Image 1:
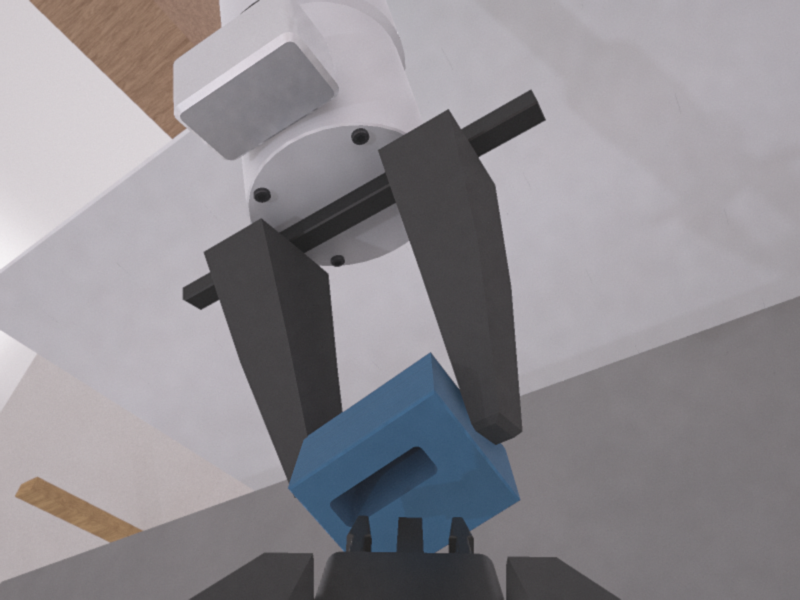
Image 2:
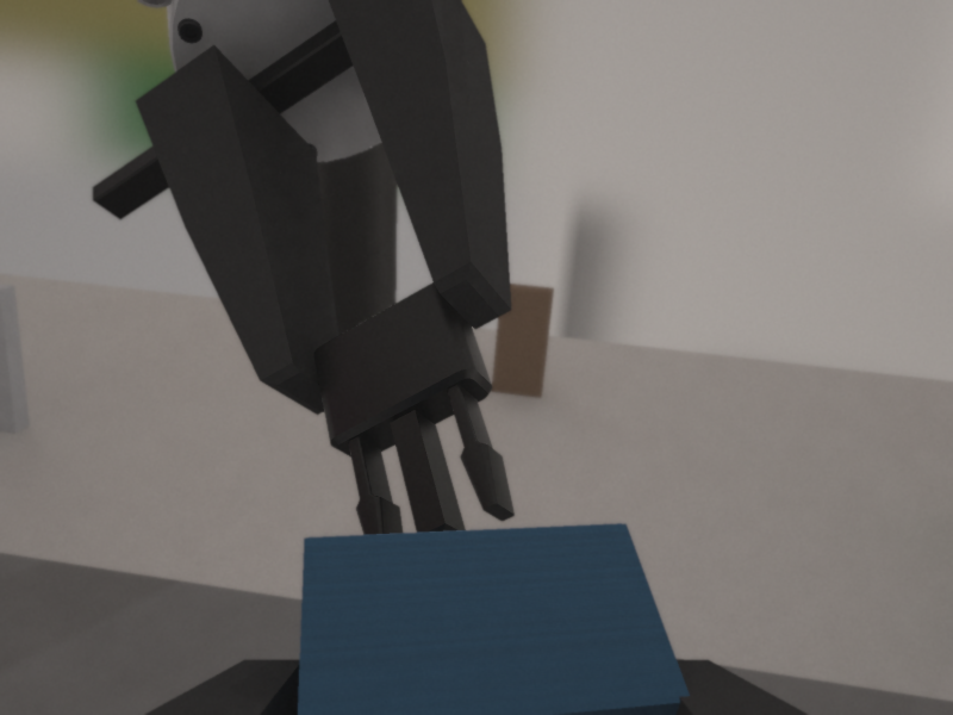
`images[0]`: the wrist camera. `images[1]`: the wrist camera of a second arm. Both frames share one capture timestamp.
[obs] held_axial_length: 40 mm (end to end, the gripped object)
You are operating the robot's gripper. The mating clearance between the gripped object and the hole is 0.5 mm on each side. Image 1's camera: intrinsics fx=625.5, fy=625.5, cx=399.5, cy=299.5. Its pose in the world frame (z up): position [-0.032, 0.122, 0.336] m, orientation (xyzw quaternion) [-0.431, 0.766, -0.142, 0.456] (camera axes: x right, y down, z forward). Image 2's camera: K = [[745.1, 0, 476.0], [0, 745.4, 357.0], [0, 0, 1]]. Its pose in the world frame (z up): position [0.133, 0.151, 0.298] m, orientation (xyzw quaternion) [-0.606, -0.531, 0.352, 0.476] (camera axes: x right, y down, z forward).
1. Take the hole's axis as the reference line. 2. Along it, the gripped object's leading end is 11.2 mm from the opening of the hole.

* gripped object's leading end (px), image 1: (410, 533)
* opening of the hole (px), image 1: (383, 487)
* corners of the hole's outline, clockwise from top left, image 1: (327, 503), (418, 443), (440, 471), (349, 529)
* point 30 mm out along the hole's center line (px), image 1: (375, 591)
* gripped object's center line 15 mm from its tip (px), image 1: (409, 567)
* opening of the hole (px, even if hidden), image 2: (479, 583)
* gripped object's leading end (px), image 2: (443, 538)
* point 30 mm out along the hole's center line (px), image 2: (450, 416)
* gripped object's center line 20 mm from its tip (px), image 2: (412, 421)
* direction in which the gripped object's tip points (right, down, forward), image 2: [0.27, 0.78, -0.56]
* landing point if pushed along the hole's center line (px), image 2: (453, 609)
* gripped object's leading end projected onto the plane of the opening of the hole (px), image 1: (410, 500)
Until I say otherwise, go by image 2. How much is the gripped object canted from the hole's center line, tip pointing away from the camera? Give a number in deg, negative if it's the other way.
+14
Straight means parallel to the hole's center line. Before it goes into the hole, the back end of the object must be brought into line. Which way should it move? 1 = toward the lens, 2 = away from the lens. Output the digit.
2
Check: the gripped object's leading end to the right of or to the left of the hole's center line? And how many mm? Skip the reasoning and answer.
3.8 mm left
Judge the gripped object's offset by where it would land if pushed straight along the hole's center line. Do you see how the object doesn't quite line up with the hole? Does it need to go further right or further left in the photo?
It needs to go further right.
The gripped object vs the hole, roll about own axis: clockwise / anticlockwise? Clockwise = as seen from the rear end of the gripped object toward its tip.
clockwise
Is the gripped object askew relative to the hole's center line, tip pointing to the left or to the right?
right
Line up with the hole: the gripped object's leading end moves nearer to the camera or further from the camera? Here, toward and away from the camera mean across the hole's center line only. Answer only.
nearer
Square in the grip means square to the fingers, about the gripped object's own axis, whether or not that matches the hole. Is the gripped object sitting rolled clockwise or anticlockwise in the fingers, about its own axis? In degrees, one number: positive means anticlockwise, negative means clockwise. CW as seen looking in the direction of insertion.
0
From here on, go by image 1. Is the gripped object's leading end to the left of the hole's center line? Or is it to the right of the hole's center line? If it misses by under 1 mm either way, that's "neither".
right
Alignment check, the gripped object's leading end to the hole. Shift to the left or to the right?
left
